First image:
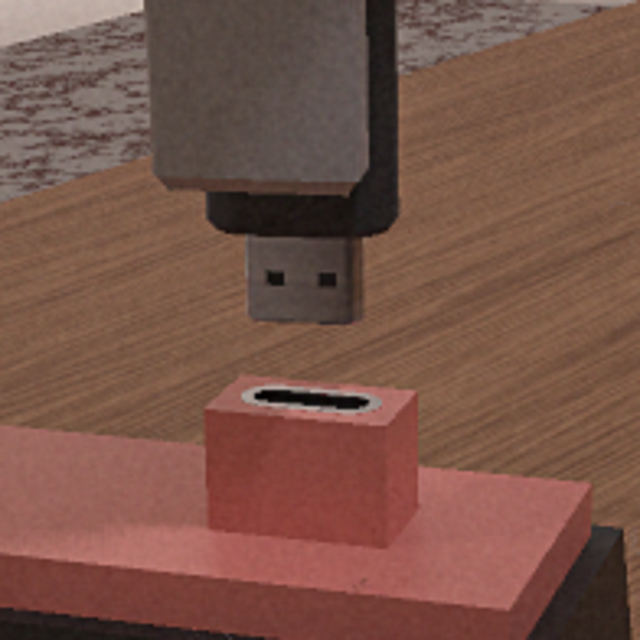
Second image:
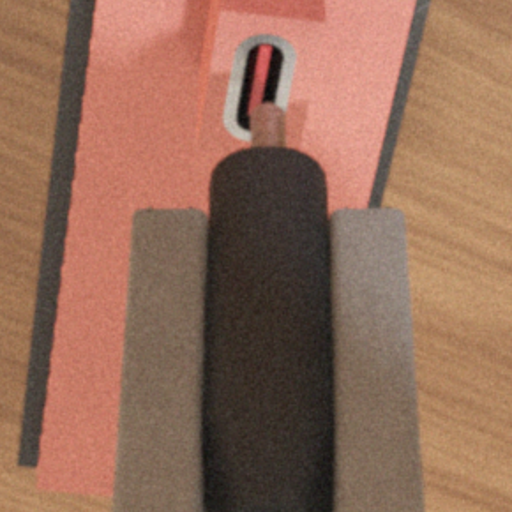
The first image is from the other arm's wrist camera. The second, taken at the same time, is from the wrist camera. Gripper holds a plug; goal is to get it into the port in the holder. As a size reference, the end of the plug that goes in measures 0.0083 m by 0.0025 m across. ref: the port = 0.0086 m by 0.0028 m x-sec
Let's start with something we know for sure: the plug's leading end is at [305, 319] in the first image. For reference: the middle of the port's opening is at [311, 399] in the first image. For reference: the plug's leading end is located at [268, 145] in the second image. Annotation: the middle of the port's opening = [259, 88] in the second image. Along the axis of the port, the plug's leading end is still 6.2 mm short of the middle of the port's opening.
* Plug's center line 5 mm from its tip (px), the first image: [304, 250]
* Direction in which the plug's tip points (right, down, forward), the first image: [0.00, 0.94, 0.35]
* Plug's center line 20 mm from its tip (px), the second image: [268, 352]
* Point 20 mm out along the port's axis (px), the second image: [258, 282]
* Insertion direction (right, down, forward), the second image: [0.00, -0.62, 0.78]
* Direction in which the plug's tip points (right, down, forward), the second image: [0.00, -0.62, 0.78]
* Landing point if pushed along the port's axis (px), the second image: [268, 89]
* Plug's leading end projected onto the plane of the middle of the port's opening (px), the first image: [308, 402]

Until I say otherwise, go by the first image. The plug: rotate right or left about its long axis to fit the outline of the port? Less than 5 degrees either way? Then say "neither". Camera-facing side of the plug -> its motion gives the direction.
Left

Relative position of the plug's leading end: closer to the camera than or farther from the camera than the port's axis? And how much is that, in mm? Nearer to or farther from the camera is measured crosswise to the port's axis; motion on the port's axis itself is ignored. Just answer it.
1 mm closer

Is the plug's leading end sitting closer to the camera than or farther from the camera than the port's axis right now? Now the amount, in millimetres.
1 mm closer

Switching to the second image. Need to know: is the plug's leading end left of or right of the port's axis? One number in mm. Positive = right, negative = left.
1

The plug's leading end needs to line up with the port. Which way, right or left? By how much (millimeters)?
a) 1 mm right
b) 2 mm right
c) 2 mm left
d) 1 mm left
d
